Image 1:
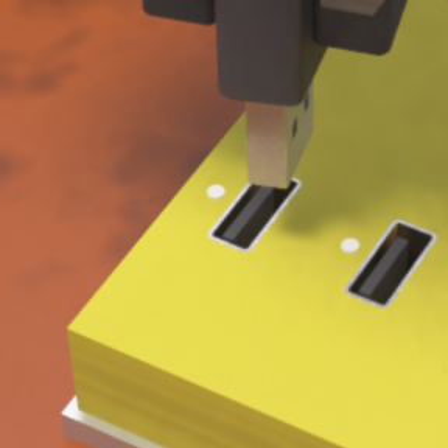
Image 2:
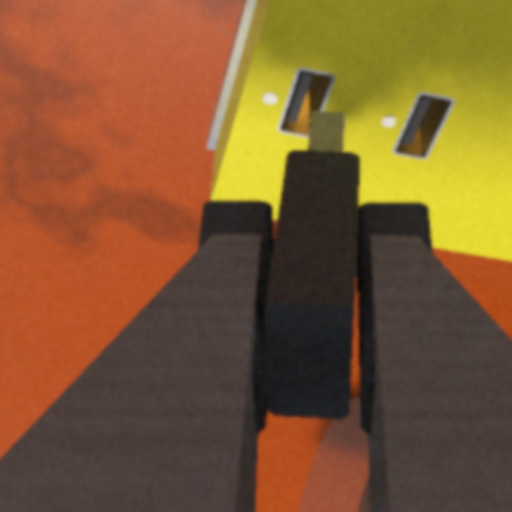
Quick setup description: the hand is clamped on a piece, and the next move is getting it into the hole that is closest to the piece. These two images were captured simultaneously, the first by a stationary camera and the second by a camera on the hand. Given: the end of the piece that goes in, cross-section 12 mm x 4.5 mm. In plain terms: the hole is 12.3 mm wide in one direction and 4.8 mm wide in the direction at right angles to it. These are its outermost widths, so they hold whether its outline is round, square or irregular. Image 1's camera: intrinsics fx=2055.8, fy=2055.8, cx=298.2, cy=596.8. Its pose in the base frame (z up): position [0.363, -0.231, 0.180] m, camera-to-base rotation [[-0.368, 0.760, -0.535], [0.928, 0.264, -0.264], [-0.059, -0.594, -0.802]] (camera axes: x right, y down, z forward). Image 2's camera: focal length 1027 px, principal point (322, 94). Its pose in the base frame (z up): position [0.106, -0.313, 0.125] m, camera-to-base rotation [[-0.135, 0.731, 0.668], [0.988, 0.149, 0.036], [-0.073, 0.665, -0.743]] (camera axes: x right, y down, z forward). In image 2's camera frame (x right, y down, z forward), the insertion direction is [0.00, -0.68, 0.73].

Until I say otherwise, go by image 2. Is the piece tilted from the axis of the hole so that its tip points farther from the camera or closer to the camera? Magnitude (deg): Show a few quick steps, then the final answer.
Tip at (327, 146)
30 mm back along its center line: (313, 307)
If it were straight, that would be at (327, 335)
The difference has a component of 24.0 px closer to the camera
At about 5.15 px/mm, that's 24.0 / 5.15 = 4.7 mm
Its tail end leans asin(4.7 / 30) = 9° that way, so its tip points farther from the camera
So: Farther, 9°
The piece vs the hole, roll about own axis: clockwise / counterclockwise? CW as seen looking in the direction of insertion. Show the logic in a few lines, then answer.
Across its tip, its midline runs from (310, 146) to (344, 147)
Matched to the hole, that would run from (311, 142) to (343, 150)
So it's rolled about 14° counterclockwise
So: Counterclockwise
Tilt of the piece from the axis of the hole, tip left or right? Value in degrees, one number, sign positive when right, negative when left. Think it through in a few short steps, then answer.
Tip at (327, 146)
30 mm back along its center line: (313, 307)
If it were straight, that would be at (327, 335)
The difference has a component of 14.4 px left
At about 8.84 px/mm, that's 14.4 / 8.84 = 1.6 mm
Its tail end leans asin(1.6 / 30) = 3° that way, so its tip points right
So: +3
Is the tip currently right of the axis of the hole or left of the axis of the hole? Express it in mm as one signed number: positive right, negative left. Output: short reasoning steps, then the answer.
Tip at (327, 146), hole at (305, 103)
Gap along the axis ≈ 8.7 mm
Pushed straight in, it lands at (327, 103)
Its miss has a component of 21.8 px right
Scale that way ≈ 7.04 px/mm
Offset = 21.8 / 7.04 = 3.1 mm
So: +3.1
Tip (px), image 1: (281, 157)
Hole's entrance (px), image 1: (255, 209)
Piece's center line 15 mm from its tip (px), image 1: (279, 36)
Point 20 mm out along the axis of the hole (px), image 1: (252, 73)
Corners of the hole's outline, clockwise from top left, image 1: (263, 169), (299, 183), (246, 250), (210, 235)
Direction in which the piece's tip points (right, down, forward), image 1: [0.01, 0.69, 0.72]
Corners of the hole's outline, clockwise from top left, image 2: (299, 69), (333, 76), (311, 136), (279, 130)
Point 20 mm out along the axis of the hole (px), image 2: (303, 211)
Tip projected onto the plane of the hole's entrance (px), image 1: (281, 213)
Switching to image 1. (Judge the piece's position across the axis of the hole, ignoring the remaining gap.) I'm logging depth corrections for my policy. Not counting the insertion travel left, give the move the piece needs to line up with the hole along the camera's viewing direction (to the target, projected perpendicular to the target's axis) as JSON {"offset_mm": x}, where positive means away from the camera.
{"offset_mm": 0.7}
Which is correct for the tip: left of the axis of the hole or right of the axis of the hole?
Right
